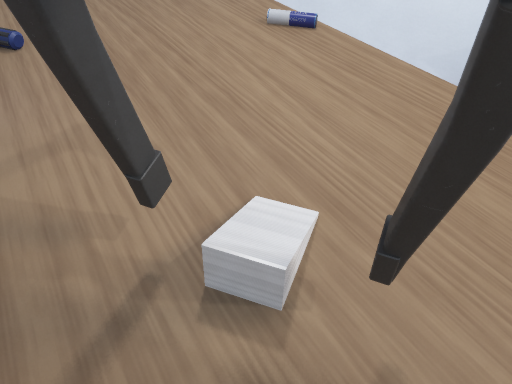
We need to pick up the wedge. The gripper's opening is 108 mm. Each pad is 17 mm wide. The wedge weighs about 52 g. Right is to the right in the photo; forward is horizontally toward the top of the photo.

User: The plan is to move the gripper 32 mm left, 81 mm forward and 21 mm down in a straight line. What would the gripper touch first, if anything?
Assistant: Nothing
